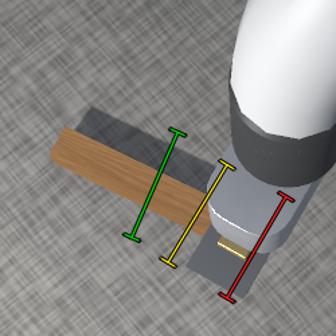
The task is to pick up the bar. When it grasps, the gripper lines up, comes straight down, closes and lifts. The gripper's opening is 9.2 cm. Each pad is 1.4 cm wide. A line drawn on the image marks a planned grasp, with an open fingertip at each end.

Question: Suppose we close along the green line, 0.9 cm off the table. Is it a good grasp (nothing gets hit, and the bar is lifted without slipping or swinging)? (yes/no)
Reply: yes
